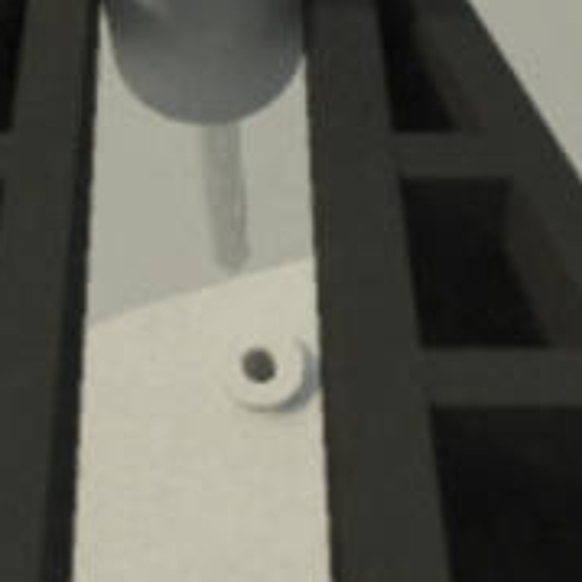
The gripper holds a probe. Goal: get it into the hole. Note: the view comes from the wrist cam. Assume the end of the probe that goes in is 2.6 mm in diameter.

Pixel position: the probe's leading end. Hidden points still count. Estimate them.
(232, 272)
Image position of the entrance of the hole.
(261, 365)
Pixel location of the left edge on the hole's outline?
(243, 365)
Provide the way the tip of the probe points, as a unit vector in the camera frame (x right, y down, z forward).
[0.05, 0.49, 0.87]
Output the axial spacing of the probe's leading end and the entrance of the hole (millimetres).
32.4
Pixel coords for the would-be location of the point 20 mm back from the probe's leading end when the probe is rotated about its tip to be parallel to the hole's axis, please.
(231, 137)
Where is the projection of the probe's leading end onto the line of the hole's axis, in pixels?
(263, 189)
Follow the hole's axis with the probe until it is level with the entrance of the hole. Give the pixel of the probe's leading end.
(234, 438)
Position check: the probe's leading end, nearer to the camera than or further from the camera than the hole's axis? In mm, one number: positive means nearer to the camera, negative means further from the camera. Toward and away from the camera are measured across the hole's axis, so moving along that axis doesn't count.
6.2
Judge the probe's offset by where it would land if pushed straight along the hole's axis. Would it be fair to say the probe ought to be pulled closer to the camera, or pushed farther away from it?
pushed
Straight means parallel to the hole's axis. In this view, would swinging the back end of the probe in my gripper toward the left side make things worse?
Yes
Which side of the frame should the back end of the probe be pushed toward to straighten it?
Right
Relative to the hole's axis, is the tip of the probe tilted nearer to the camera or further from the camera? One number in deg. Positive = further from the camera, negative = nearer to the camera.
3.5
